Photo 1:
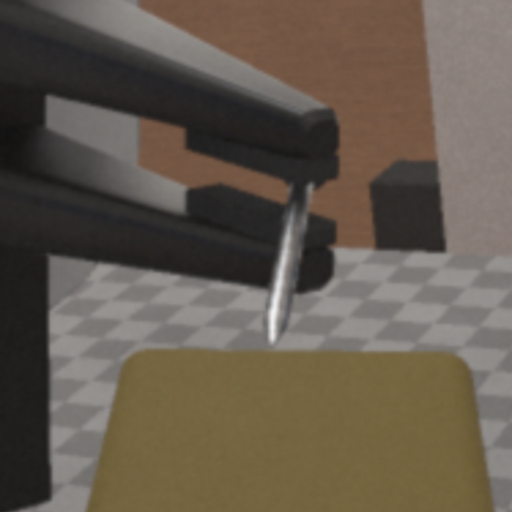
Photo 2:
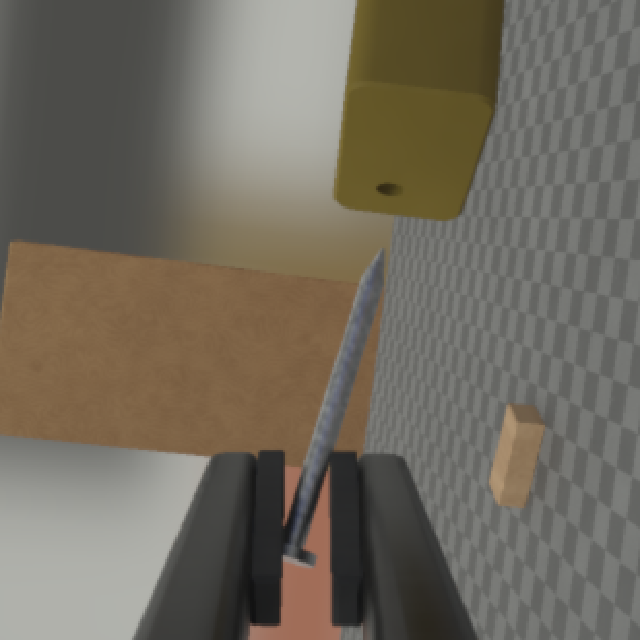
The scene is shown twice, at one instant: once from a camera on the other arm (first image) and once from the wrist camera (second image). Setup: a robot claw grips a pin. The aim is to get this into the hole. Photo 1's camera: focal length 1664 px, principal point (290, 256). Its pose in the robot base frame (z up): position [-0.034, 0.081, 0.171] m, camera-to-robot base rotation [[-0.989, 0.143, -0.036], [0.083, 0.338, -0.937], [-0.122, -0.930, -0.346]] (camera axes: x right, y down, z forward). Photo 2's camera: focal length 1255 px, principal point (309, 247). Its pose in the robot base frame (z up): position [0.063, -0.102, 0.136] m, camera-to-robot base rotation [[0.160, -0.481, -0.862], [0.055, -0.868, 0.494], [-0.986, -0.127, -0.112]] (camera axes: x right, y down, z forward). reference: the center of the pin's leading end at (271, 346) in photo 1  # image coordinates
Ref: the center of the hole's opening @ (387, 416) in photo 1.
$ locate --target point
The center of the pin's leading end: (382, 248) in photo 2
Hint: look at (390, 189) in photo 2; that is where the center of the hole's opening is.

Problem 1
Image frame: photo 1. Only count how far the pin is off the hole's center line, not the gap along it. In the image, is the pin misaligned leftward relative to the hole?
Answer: Yes
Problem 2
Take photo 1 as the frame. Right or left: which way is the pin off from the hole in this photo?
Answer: It's off to the left.
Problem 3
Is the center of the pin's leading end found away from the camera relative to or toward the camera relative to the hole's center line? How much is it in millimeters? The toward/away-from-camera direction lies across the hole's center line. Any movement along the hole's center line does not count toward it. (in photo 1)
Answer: Toward, 0.5 mm
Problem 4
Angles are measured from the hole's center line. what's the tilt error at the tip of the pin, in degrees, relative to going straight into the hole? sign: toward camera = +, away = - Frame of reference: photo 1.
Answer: -10°
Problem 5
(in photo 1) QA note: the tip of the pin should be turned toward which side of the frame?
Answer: Right
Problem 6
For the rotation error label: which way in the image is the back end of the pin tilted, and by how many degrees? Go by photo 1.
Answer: Right, 5°
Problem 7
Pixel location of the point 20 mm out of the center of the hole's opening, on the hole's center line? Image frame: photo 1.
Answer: (379, 304)
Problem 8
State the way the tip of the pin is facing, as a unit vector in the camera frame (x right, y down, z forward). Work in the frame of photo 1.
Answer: [-0.10, 0.55, -0.83]
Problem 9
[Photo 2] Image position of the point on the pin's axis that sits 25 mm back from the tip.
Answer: (302, 509)
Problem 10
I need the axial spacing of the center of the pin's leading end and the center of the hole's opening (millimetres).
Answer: 10.7 mm
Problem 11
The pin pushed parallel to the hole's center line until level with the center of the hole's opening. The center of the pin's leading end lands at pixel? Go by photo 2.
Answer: (394, 147)
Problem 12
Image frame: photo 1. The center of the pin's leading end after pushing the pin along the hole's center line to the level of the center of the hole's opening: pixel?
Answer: (266, 410)
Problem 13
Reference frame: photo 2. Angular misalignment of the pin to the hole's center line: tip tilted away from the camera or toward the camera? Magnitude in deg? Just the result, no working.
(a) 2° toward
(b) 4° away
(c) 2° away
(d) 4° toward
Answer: d
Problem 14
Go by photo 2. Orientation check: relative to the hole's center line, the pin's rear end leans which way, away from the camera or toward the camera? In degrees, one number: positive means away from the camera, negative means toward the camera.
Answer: 4
